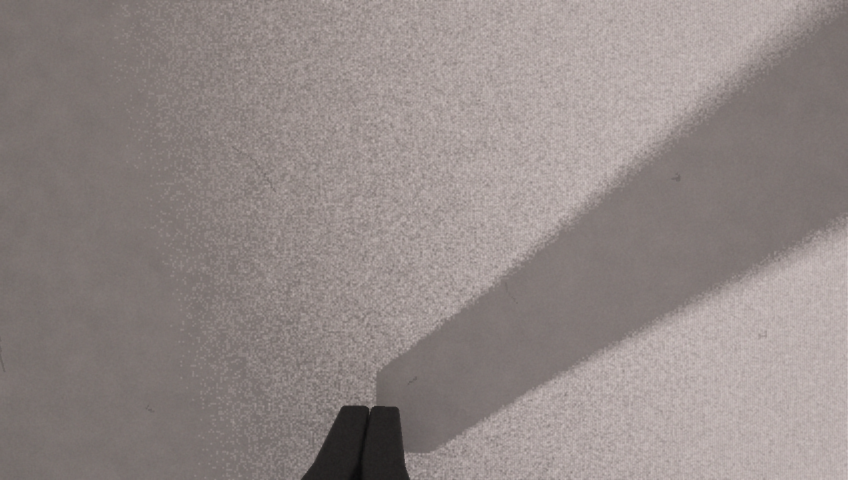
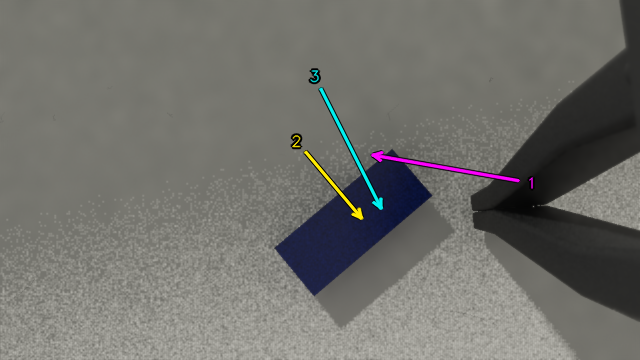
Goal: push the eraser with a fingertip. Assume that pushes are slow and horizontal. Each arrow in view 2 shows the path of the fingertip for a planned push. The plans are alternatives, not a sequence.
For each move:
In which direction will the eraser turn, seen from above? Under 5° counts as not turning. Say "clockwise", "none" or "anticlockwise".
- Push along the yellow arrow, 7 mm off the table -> clockwise
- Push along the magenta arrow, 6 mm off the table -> anticlockwise
